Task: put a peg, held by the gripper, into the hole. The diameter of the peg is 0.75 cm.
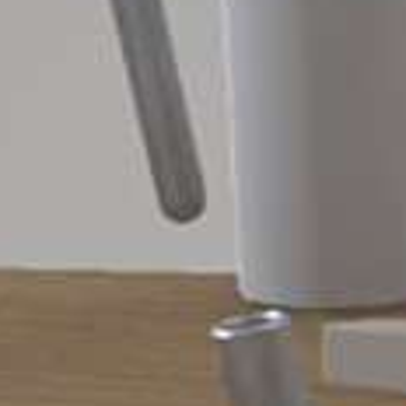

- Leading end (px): (188, 222)
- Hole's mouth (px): (250, 321)
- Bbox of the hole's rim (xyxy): [220, 314, 280, 330]
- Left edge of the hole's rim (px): (220, 327)
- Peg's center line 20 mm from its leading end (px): (157, 92)
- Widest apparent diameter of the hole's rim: 61 px
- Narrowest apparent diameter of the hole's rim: 11 px
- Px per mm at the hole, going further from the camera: 1.2
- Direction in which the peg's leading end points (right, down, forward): [0.23, 0.97, 0.11]
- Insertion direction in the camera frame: [0.19, 0.97, 0.12]
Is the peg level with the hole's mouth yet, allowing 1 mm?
No
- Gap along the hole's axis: 16.9 mm
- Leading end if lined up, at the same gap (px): (228, 213)
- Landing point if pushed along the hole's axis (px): (209, 331)
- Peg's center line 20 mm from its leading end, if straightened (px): (161, 91)
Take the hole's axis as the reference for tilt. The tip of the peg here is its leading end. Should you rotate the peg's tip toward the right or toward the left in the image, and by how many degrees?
Toward the left, 2°
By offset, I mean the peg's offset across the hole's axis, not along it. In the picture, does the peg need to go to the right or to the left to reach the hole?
It needs to go to the right.
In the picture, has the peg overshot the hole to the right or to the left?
It has overshot to the left.
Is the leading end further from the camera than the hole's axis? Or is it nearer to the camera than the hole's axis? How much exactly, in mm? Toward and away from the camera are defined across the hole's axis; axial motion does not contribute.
Hard to tell from this view: somewhere between 3.0 mm nearer and 10.0 mm further. A closer look or another angle would help.
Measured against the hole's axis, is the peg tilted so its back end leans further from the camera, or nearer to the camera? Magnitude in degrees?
1 deg further
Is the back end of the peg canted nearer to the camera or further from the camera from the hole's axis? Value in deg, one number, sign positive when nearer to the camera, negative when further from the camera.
-1
